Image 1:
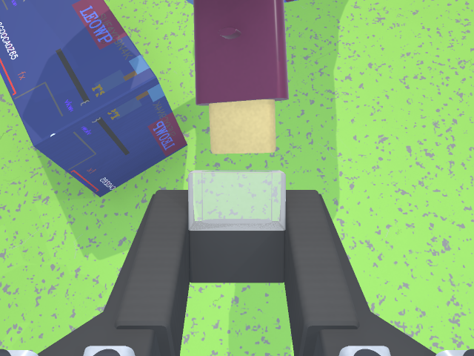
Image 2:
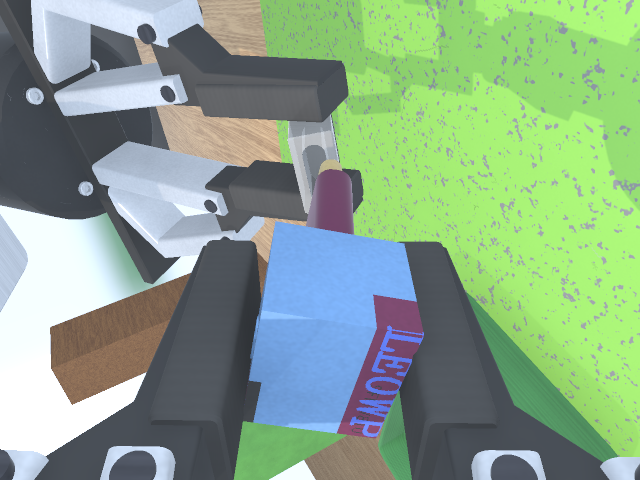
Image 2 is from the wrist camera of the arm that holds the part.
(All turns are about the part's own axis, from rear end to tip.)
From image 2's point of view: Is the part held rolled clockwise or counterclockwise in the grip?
Clockwise
